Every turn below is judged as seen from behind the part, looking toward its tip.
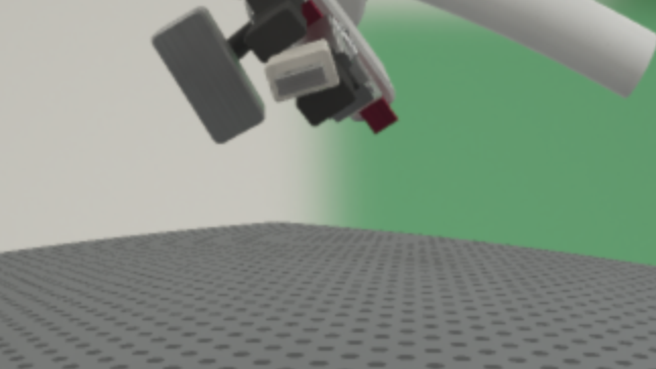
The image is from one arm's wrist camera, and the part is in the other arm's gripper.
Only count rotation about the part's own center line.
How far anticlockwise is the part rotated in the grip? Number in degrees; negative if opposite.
19
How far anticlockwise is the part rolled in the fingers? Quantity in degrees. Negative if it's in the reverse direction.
19
